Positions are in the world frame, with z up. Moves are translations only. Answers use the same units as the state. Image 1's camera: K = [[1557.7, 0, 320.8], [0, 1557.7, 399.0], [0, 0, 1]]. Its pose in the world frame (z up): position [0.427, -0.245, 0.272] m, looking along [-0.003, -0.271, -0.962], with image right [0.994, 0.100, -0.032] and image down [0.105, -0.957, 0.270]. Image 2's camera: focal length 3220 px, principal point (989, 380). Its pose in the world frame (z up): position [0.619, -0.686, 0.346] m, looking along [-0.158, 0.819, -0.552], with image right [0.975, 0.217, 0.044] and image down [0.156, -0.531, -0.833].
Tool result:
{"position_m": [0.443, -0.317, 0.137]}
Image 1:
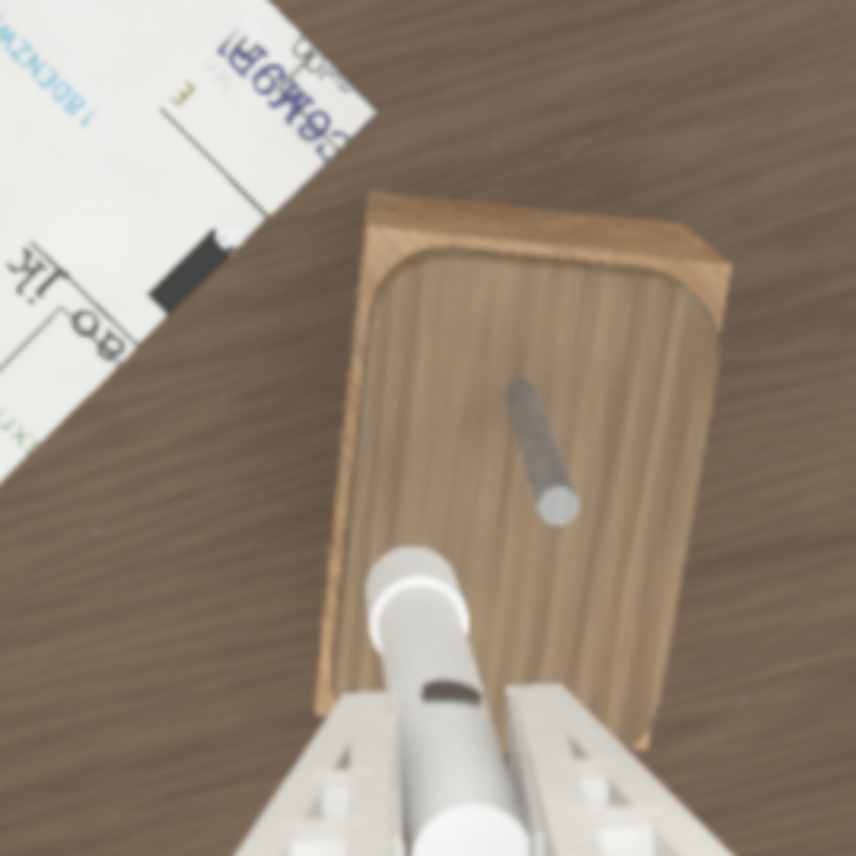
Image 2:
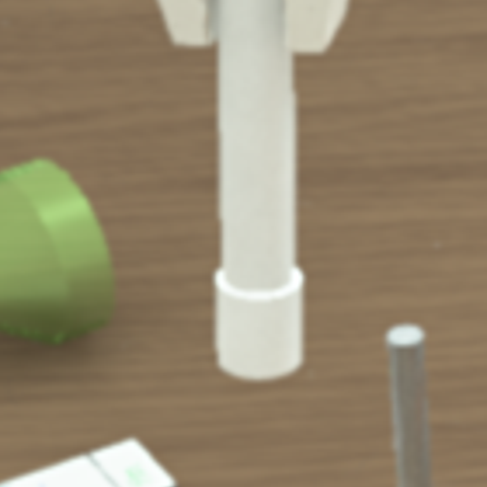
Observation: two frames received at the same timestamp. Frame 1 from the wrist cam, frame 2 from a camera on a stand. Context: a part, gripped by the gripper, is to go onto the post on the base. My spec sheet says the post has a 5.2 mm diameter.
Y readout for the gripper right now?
-0.317 m
